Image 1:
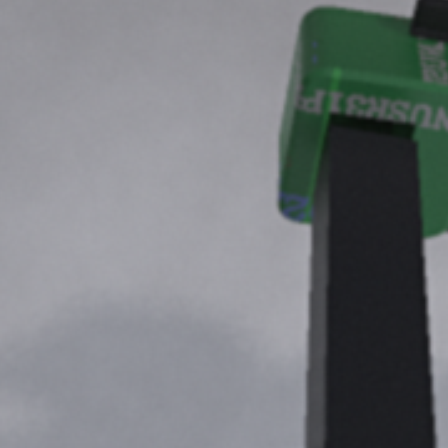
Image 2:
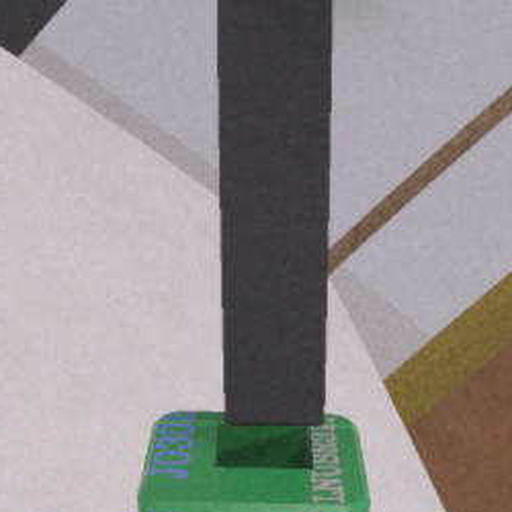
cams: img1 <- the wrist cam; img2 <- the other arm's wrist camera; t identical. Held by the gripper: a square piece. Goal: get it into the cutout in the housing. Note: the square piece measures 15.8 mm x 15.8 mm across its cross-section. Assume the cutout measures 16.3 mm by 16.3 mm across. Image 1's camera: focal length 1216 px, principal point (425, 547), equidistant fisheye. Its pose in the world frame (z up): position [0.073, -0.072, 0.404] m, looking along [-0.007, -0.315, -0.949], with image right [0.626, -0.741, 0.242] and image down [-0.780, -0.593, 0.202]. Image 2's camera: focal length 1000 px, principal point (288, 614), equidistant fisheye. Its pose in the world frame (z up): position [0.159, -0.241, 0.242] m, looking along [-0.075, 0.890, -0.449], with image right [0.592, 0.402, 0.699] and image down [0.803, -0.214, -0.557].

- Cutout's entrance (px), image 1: (365, 152)
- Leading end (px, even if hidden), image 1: (364, 164)
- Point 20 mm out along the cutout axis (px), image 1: (369, 217)
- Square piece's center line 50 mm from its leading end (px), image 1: (366, 361)
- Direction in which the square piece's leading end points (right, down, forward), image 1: [-0.04, -0.82, 0.57]
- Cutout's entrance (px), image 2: (263, 445)
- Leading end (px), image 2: (275, 408)
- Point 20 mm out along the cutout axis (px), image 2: (267, 333)
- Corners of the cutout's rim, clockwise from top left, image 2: (217, 423), (310, 425), (314, 469), (213, 467)
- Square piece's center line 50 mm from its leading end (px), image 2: (276, 104)
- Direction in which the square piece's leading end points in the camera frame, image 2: [-0.01, 0.82, 0.58]
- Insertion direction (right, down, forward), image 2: [-0.04, 0.80, 0.60]
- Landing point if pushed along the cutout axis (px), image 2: (274, 443)
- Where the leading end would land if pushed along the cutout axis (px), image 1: (362, 144)
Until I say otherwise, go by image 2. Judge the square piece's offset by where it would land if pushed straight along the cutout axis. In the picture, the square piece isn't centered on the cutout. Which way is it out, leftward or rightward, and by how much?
Rightward, 2 mm
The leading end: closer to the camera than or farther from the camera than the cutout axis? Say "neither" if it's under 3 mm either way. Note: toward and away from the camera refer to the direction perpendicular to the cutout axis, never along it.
neither
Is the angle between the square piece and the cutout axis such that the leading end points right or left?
Right
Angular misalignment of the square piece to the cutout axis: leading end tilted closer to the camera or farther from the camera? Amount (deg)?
Closer, 1°
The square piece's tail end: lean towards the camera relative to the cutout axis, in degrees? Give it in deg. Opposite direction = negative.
-1
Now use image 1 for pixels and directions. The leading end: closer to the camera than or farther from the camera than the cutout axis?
Closer
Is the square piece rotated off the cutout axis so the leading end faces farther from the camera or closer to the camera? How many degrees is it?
Closer, 1°
